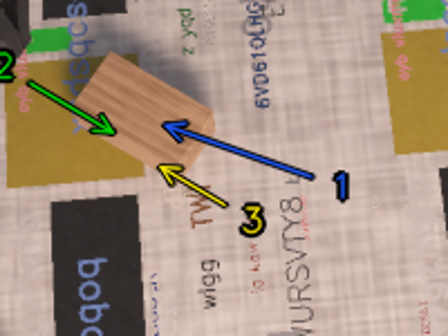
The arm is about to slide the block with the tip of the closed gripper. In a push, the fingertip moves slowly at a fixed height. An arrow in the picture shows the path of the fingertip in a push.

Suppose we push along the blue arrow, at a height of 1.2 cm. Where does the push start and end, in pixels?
From (311, 176) to (166, 125)

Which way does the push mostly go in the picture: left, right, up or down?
left

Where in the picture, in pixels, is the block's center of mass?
(145, 117)

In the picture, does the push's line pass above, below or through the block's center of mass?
Through it

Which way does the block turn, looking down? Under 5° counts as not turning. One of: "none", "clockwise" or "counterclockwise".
none
